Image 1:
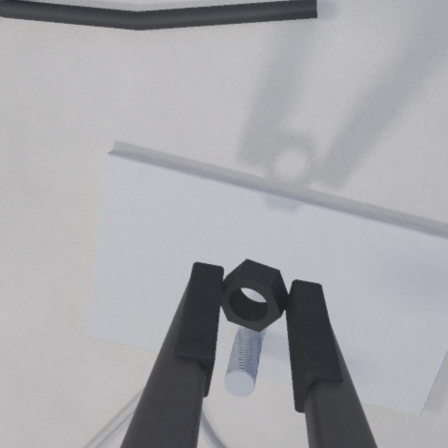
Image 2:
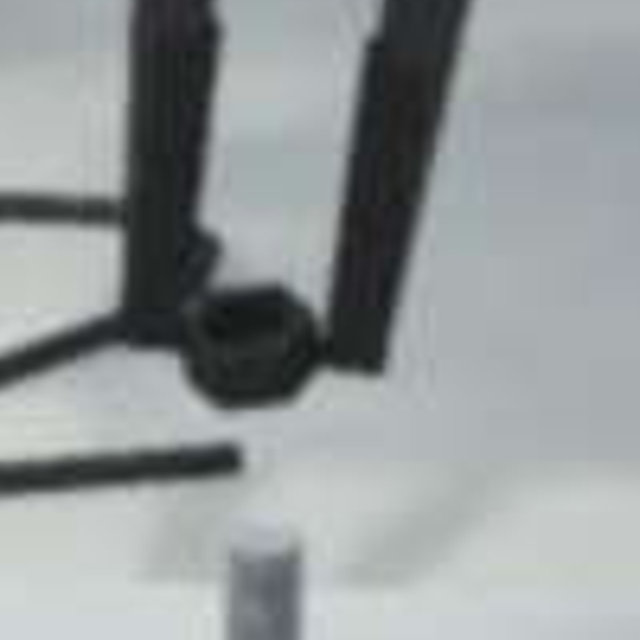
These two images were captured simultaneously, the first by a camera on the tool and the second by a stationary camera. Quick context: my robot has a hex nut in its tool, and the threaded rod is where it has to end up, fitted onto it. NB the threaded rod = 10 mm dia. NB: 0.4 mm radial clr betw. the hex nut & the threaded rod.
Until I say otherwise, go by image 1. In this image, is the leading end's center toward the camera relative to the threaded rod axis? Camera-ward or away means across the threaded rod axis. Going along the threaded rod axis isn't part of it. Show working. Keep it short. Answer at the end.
Image 1: leading end at [258, 286], threaded rod at [239, 384]
Image 2: leading end at [255, 374], threaded rod at [265, 537]
Let g be the gap along the axis, d the offset away from image 1's camera, and s the offset to the right in image 1
s ≈ -0.4 mm
In image 1 it looks -26.8 mm out along the axis: 0.57 g + 0.82 d = -26.8
In image 2 it looks 20.9 mm out along the axis: 0.92 g - 0.38 d + 0.01 s = 20.9
Solving: g = 7.2 mm, d = -37.7 mm
Answer: Yes
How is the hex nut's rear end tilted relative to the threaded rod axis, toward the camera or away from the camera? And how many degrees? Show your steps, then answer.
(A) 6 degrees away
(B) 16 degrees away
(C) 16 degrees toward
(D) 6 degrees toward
If it were straight, the hex nut would be seen about 25° from end-on
It's seen about 41° from end-on
Its rear end leans 41 - 25 = 16° away from the camera, so its leading end points toward the camera
Answer: B
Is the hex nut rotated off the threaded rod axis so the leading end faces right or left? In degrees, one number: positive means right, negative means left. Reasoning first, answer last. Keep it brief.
Leading end at [258, 286]
10 mm back along its center line: [246, 308]
If it were straight, that would be at [254, 302]
The difference has a component of 7.1 px left
At about 3.88 px/mm, that's 7.1 / 3.88 = 1.8 mm
Its rear end leans asin(1.8 / 10) = 10° that way, so its leading end points right
Answer: +10
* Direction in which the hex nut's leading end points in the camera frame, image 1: [0.30, -0.58, 0.76]
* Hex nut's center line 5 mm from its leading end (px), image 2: [249, 343]
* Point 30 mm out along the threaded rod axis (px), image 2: [271, 305]
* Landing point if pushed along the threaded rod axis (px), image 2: [254, 425]
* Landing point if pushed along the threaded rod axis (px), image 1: [260, 275]
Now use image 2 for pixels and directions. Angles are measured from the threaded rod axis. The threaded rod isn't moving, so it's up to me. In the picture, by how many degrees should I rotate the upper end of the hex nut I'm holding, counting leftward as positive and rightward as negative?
-10°
